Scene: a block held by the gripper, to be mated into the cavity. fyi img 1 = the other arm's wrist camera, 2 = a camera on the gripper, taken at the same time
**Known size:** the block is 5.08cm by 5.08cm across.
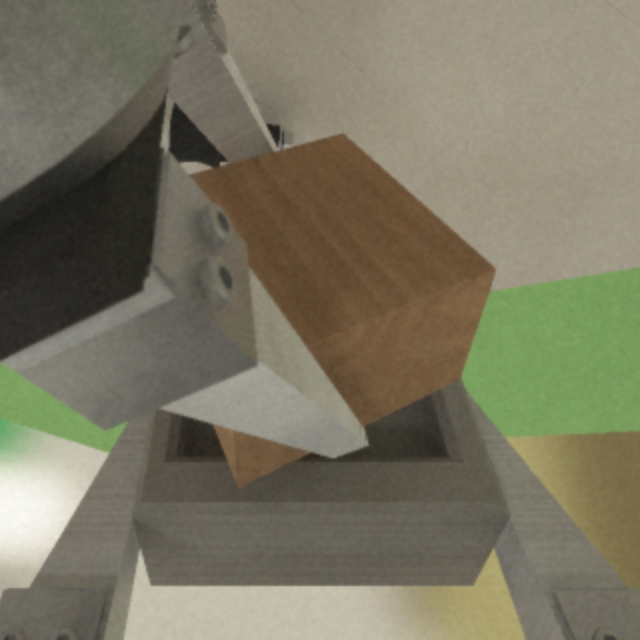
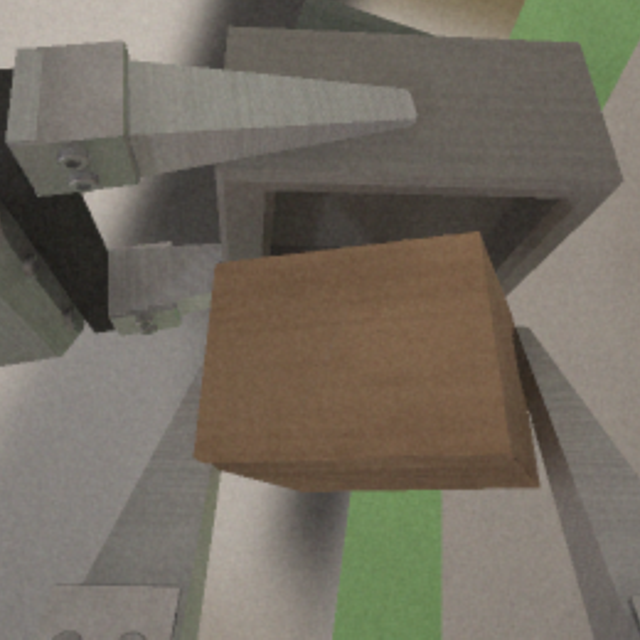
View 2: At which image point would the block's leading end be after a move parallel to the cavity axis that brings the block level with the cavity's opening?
(373, 248)
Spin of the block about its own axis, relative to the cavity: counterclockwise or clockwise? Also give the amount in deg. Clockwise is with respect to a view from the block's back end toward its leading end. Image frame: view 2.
Counterclockwise, 25°
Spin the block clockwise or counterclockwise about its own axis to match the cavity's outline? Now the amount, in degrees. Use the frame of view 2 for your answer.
Clockwise, 25°
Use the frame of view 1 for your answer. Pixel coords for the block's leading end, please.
(297, 331)
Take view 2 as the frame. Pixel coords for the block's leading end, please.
(376, 291)
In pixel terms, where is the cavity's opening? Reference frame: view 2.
(397, 252)
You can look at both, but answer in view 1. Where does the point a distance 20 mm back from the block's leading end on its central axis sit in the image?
(299, 270)
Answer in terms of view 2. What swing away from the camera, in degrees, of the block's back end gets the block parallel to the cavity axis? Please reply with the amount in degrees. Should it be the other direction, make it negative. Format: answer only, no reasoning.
1
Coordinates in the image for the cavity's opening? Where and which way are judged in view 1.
(303, 338)
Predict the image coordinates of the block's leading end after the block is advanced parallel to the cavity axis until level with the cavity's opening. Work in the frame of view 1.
(296, 357)
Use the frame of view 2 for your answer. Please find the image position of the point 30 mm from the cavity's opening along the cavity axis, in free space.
(410, 402)
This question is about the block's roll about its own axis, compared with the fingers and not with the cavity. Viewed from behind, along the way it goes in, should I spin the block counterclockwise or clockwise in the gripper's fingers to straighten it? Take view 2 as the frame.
clockwise
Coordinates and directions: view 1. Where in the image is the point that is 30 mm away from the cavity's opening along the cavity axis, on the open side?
(310, 248)
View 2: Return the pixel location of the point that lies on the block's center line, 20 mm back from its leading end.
(380, 396)
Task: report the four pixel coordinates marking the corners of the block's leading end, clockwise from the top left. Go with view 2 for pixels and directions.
(215, 262), (479, 230), (512, 315), (306, 333)
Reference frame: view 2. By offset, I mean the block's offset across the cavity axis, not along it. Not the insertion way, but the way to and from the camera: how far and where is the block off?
3.3 mm too close to the camera
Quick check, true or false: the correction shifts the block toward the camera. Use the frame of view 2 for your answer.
False
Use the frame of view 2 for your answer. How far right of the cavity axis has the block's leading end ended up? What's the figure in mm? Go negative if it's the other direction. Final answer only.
-5.1
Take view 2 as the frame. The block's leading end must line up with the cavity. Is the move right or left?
Right
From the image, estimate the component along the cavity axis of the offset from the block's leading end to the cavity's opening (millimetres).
9.4 mm
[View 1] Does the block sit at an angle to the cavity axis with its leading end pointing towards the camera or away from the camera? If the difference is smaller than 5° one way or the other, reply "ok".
ok
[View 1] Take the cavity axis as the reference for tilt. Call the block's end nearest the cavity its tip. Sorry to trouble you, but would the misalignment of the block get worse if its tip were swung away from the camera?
Yes
